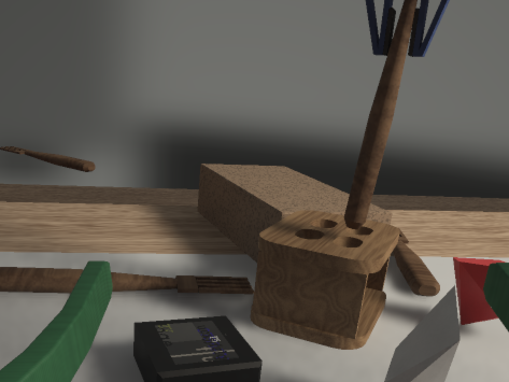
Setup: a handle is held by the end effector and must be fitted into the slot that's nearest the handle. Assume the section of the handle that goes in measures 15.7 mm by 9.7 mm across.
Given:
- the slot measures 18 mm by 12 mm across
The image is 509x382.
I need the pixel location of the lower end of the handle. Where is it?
(353, 226)
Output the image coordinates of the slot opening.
(348, 241)
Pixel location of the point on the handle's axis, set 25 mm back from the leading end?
(367, 171)
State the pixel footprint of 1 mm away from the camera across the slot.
0.6
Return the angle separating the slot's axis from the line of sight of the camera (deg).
75
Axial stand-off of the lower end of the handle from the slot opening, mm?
6 mm
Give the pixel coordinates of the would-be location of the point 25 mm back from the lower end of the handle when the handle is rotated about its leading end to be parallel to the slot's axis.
(362, 170)
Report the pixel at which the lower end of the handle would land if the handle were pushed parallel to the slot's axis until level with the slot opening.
(350, 239)
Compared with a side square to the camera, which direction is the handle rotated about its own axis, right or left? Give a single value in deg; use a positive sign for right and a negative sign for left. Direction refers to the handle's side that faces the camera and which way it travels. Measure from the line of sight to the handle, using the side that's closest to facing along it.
-1
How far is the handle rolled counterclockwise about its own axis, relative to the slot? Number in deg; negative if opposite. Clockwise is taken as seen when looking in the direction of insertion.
8
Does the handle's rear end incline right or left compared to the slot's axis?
Right
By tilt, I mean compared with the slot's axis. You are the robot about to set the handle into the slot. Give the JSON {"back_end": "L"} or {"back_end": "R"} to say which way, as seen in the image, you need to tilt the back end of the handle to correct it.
{"back_end": "L"}
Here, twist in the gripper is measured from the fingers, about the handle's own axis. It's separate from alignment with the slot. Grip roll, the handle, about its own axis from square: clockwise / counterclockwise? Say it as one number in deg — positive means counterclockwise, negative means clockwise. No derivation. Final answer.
8
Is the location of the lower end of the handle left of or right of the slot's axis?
Right
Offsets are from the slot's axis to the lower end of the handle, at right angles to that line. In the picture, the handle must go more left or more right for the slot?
More left
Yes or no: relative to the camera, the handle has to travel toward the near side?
Yes
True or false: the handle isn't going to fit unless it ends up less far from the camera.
True
